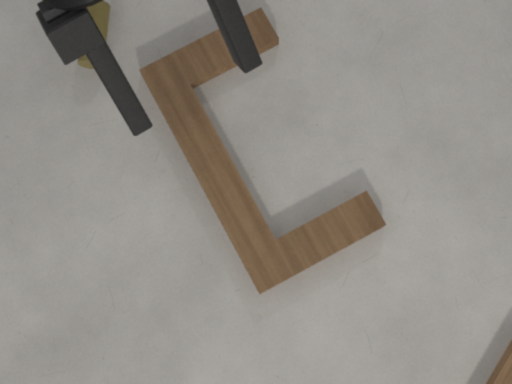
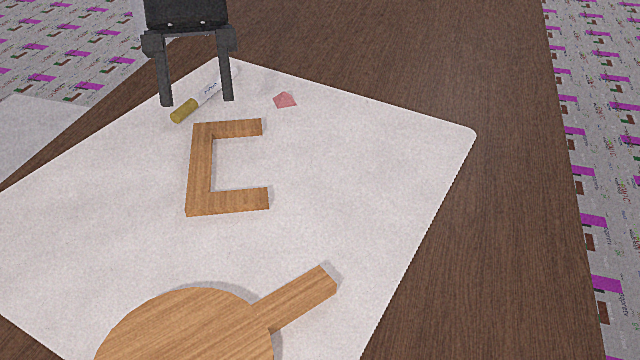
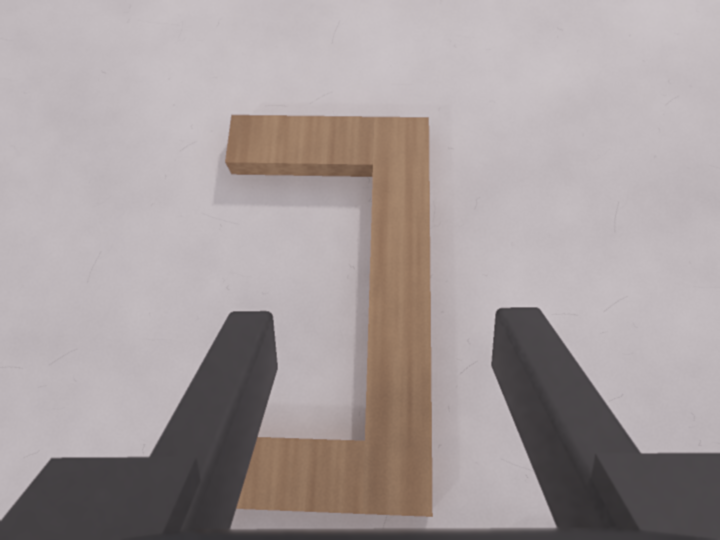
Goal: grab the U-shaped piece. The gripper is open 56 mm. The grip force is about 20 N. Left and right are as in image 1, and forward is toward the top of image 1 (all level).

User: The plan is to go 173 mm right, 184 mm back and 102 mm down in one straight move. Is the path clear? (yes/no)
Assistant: no
